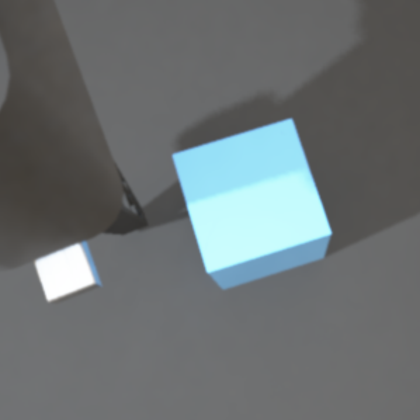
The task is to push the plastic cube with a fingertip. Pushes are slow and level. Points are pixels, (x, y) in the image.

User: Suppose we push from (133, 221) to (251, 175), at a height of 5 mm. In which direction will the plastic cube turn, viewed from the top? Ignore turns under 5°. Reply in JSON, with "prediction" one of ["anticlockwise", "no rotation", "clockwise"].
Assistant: {"prediction": "clockwise"}

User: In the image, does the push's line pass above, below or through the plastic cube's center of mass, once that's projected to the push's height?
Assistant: Above it

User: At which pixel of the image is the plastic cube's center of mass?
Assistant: (254, 210)

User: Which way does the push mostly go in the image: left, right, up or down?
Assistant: right
